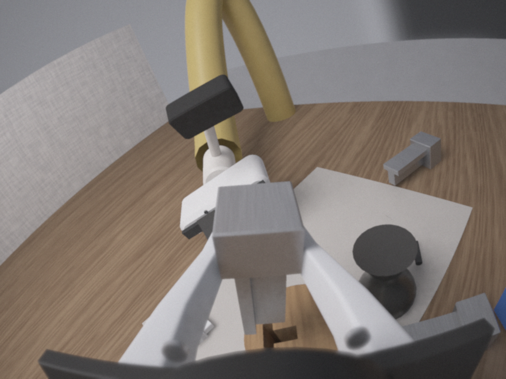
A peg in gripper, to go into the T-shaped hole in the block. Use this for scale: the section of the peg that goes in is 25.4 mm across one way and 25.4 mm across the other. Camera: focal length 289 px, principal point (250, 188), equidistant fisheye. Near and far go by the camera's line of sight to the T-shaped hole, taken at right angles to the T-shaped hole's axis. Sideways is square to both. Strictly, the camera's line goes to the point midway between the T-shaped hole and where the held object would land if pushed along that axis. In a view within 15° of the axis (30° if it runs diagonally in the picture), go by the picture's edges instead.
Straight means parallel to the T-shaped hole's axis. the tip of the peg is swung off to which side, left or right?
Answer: left

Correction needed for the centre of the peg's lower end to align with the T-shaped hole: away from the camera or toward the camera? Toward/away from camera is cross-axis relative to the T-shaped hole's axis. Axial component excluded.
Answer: away
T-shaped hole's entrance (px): (279, 335)
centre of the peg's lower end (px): (264, 317)
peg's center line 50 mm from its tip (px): (260, 266)
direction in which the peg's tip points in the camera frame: [0.07, 0.84, 0.54]
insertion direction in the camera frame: [0.35, 0.78, 0.53]
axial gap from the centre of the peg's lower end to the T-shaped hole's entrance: 38.1 mm
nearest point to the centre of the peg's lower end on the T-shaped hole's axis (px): (263, 312)
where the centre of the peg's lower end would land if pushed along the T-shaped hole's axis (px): (280, 340)
